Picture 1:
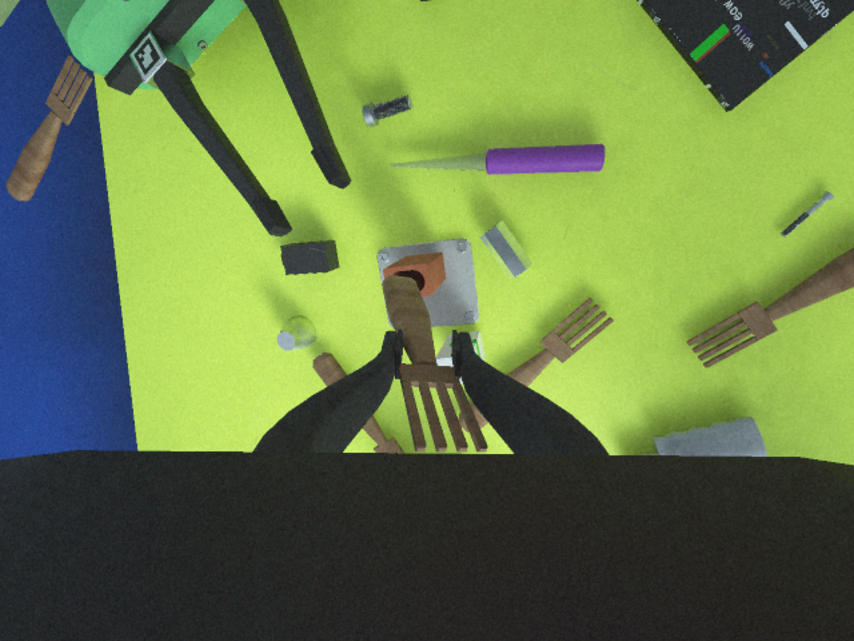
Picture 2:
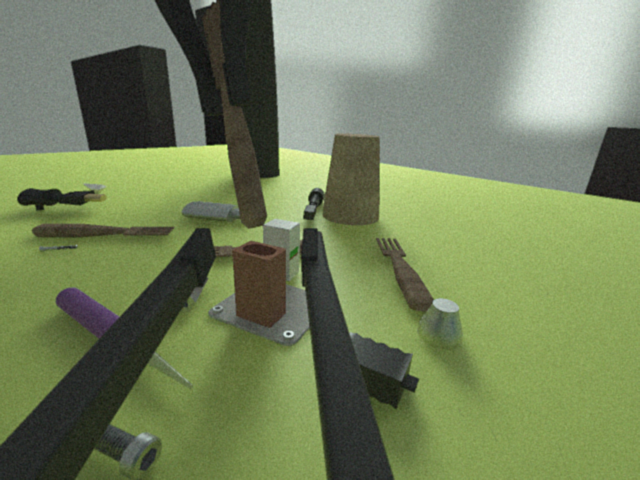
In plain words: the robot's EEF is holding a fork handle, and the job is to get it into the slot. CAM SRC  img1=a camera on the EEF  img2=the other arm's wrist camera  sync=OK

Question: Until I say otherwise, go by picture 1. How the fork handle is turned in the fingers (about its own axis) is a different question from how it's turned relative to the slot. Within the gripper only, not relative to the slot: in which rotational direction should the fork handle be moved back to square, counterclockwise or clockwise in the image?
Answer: Counterclockwise
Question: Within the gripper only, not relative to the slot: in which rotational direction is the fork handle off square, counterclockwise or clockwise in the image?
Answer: Clockwise
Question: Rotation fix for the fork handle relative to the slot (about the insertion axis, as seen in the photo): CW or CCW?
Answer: CCW
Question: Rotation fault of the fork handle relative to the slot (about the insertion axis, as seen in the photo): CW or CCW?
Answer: CW
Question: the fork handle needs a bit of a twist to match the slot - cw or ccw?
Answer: ccw
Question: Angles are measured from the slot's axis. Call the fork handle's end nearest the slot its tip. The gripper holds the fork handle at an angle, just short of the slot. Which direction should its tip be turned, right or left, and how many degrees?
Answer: Right, 23 degrees
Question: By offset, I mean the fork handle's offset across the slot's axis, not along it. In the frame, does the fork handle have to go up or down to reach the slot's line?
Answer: It has to go down in the frame.
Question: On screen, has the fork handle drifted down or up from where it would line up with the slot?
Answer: Up
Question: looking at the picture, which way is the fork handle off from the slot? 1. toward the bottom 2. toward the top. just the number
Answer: 2
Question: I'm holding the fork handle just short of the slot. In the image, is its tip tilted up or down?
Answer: Up
